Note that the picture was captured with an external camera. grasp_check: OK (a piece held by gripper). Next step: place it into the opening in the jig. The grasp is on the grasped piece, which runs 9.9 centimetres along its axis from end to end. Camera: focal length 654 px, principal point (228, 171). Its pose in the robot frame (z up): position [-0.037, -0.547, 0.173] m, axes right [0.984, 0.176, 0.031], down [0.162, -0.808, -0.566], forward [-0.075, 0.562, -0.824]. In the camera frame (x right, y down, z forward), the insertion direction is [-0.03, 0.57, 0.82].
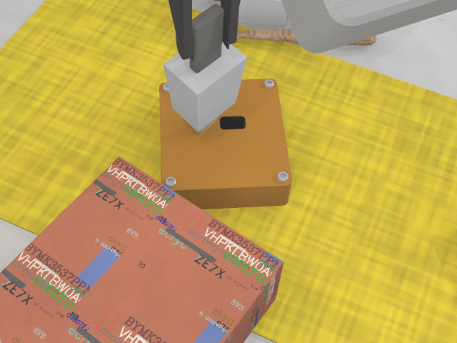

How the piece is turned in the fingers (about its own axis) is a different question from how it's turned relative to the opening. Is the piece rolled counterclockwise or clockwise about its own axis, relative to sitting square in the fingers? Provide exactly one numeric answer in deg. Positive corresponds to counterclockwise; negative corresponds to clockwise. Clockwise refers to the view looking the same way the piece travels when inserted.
17.4
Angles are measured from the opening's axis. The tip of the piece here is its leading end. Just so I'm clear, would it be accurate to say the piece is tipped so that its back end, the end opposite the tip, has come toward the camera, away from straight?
Yes
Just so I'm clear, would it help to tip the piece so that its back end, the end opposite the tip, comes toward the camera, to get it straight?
No
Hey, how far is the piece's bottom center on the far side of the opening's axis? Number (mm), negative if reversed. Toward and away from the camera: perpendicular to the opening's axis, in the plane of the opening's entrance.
-2
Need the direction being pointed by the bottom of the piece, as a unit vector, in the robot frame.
[-0.04, 0.11, -0.99]
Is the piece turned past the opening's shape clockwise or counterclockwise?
counterclockwise
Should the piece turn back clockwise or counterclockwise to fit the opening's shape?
clockwise
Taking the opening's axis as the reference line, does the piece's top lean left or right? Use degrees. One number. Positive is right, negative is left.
1.1
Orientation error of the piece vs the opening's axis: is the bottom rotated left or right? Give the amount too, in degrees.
1.1° left
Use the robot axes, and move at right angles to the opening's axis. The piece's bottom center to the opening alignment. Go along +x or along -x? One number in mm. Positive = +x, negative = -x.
18
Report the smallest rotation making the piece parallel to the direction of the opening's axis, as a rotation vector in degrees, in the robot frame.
[-7, -2, 0]
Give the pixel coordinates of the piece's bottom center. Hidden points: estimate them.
(203, 123)
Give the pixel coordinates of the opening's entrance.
(232, 122)
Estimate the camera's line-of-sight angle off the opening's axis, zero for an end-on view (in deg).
38.8
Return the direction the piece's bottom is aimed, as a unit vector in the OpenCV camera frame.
[-0.05, 0.46, 0.88]
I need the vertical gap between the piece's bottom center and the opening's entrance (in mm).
1
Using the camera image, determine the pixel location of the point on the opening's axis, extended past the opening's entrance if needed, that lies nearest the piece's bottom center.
(232, 121)
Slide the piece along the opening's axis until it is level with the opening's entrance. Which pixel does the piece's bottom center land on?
(203, 124)
